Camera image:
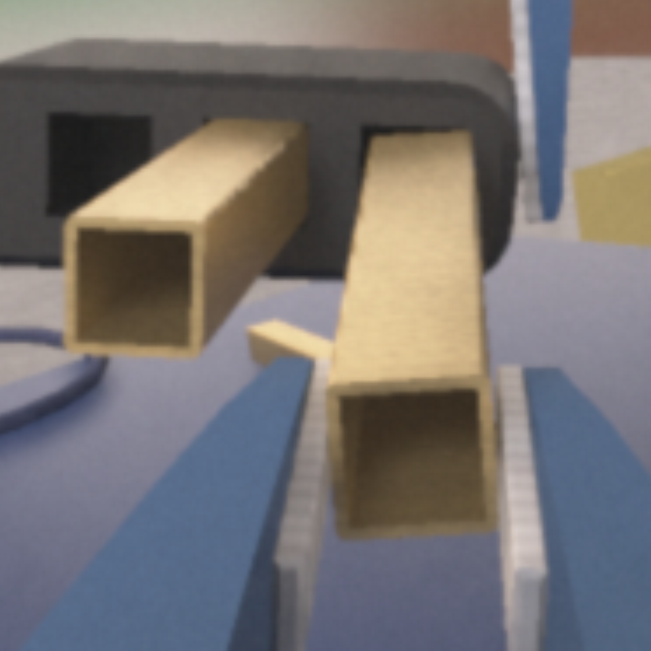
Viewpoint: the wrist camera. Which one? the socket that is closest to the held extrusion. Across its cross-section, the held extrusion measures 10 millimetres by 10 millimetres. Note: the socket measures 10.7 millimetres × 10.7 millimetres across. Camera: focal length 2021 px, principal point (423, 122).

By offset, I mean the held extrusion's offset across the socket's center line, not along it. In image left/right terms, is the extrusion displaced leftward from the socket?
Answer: No
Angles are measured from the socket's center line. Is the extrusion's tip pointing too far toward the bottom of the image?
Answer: No
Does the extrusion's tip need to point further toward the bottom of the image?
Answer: Yes
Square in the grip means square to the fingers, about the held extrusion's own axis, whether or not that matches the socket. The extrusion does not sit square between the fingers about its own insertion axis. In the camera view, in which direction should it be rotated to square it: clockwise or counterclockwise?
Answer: Clockwise
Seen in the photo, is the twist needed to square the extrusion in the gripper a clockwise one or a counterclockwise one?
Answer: It's a clockwise twist.
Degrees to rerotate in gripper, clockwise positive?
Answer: +6°
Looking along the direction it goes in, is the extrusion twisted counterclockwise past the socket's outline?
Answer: Yes.
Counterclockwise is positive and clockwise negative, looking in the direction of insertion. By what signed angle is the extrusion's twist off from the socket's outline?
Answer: +5°
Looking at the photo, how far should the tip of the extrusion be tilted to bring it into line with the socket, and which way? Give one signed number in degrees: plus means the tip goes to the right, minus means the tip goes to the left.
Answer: 3°
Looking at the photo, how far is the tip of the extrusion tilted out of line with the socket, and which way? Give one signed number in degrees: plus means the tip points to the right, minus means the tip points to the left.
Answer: -3°
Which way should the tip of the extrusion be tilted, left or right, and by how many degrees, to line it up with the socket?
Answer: Right, 3 degrees
